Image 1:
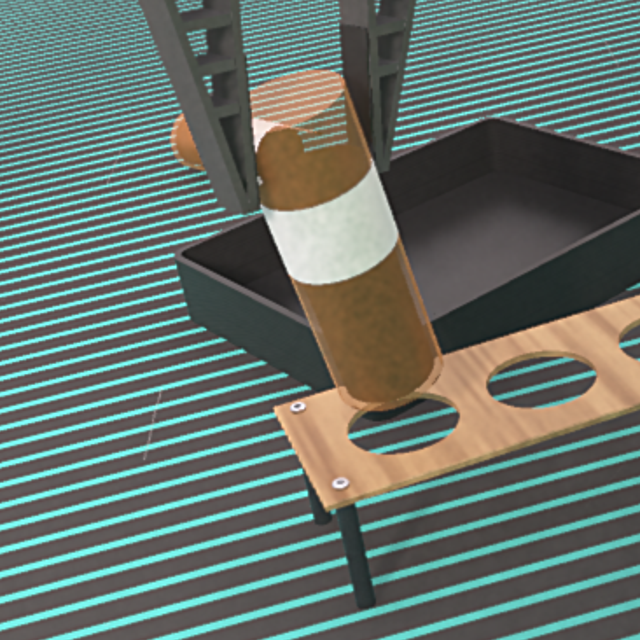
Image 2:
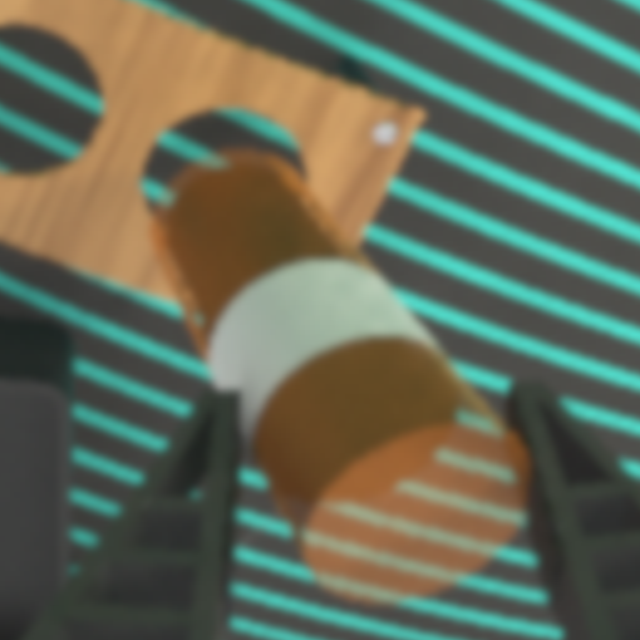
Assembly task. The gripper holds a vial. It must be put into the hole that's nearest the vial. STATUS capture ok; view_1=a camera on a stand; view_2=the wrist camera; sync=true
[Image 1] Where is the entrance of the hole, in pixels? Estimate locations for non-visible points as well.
[403, 422]
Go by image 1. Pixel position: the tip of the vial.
[391, 378]
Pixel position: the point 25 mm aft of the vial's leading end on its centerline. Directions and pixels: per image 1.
[360, 297]
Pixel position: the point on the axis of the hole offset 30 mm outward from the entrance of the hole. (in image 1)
[383, 317]
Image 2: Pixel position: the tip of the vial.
[230, 220]
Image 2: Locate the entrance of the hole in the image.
[224, 182]
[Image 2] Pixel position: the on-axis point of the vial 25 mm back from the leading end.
[276, 294]
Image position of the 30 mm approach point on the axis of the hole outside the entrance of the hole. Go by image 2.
[240, 264]
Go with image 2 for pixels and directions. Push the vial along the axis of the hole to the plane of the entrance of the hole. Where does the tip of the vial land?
[224, 188]
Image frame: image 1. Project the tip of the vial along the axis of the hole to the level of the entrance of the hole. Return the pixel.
[399, 420]
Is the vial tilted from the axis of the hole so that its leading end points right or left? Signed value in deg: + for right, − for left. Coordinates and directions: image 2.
-10
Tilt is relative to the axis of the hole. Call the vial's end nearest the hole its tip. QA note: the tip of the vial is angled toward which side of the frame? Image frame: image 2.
Left
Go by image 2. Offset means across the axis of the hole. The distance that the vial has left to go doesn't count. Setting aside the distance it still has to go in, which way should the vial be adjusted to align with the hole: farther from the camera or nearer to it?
Nearer
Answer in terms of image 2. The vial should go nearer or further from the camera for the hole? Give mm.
Nearer, 1.3 mm.
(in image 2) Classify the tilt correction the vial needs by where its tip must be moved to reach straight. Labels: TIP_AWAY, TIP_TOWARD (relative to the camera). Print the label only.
TIP_AWAY
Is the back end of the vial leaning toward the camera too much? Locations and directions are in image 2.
No
